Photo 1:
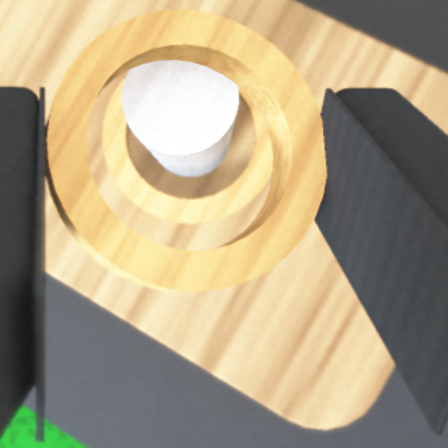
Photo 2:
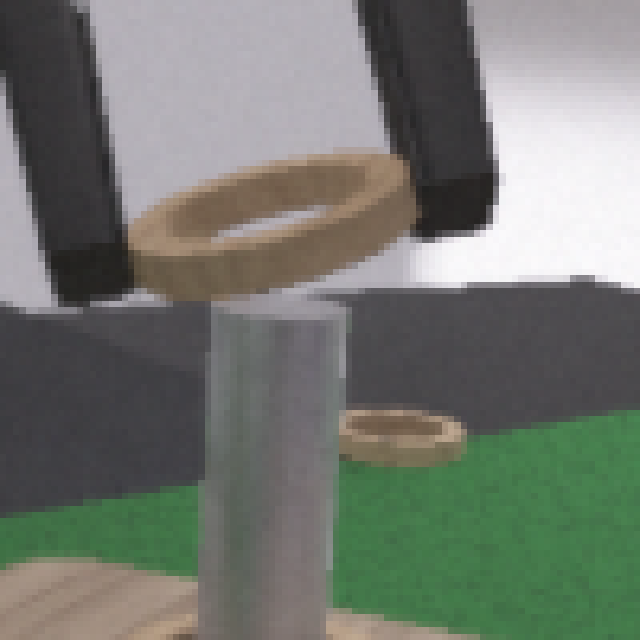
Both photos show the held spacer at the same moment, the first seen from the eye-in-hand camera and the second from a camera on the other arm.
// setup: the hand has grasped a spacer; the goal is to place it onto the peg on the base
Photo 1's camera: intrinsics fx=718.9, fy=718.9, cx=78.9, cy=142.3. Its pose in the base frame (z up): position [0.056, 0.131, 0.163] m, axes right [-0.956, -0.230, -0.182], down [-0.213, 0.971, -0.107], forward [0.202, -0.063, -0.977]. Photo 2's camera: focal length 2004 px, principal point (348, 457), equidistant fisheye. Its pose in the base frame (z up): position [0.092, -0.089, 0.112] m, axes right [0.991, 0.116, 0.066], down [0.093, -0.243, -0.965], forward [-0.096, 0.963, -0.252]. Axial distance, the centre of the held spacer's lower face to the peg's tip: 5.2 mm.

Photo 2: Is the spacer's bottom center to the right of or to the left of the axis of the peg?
left
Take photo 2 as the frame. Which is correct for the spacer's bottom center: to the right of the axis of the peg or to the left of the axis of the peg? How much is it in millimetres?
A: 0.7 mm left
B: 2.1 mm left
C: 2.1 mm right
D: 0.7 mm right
A
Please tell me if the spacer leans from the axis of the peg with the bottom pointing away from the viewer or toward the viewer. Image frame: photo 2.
away
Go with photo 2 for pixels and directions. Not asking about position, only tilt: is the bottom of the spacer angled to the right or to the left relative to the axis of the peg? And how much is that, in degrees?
right, 17.1 degrees
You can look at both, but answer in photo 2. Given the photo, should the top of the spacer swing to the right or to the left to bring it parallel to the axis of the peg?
right
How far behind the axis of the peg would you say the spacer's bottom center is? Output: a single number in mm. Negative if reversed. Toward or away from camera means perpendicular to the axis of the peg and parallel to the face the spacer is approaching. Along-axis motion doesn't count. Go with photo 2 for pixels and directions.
7.6
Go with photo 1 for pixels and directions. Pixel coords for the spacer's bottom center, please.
(178, 154)
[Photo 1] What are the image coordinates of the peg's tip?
(179, 97)
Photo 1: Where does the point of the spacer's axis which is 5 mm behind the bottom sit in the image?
(190, 144)
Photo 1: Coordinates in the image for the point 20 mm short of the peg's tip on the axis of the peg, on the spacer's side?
(169, 62)
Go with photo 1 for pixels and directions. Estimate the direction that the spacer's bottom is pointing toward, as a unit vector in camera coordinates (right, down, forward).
[-0.13, 0.22, 0.97]
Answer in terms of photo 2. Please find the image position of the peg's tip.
(280, 305)
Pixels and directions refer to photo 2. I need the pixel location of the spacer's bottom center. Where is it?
(277, 245)
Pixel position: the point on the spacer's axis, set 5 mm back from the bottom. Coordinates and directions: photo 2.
(266, 202)
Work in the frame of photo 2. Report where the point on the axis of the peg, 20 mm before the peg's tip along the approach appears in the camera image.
(292, 116)
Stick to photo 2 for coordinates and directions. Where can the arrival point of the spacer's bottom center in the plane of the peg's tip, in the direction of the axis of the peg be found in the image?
(274, 292)
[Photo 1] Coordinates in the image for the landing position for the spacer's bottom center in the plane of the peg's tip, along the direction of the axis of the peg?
(180, 158)
